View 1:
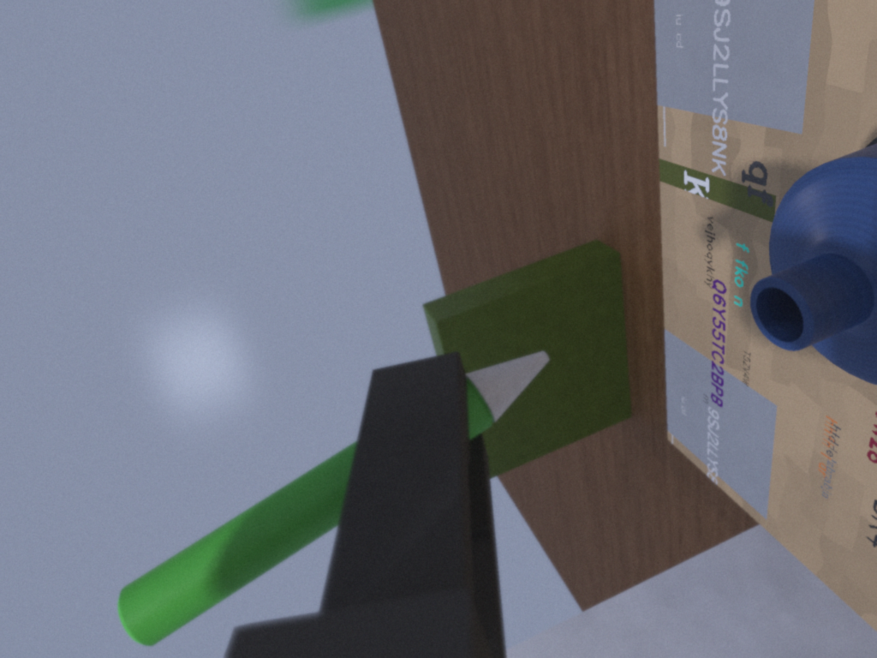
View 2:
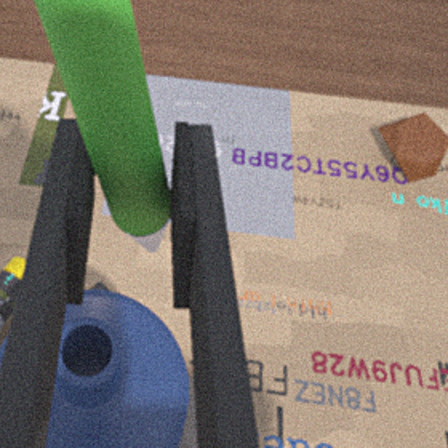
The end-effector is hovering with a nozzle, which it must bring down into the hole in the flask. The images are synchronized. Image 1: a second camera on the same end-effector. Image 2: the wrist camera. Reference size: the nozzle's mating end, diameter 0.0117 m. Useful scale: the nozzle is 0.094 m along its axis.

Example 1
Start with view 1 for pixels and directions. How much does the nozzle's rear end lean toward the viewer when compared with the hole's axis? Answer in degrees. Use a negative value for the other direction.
-3

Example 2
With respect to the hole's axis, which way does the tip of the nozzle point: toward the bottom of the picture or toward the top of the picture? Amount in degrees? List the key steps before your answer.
Tip at x=545, y=355
50 mm back along its center line: x=340, y=487
If it were straight, that would be at x=320, y=447
The difference has a component of 44.4 px toward the bottom of the picture
At about 5.12 px/mm, that's 44.4 / 5.12 = 8.7 mm
Its rear end leans asin(8.7 / 50) = 10° that way, so its tip points toward the top of the picture
Answer: 10 degrees up

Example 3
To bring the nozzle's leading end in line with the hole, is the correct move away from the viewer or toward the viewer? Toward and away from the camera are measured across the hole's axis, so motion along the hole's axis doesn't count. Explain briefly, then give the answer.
View 1: tip at x=545, y=355, hole at x=778, y=314
View 2: tip at x=153, y=247, hole at x=86, y=350
Let g be the gap along the axis, d the offset away from view 1's camera, and s the offset downward in view 1
s ≈ -11.5 mm
In view 1 it looks 42.2 mm out along the axis: 0.79 g + 0.61 d + 0.03 s = 42.2
In view 2 it looks 18.4 mm out along the axis: 0.36 g + 0.83 d - 0.42 s = 18.4
Solving: g = 62.0 mm, d = -10.5 mm
Answer: away
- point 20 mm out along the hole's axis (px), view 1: x=710, y=344
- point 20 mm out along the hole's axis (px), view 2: x=85, y=319
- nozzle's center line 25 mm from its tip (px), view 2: x=136, y=187
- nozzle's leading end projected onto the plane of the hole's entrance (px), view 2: x=143, y=360
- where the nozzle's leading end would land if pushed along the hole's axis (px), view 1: x=786, y=258

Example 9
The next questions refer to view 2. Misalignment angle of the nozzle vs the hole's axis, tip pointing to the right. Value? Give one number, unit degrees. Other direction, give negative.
10

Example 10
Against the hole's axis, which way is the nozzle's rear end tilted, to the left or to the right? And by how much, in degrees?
10 degrees left

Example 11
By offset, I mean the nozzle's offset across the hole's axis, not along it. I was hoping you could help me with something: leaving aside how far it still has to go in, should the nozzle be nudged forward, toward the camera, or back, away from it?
back
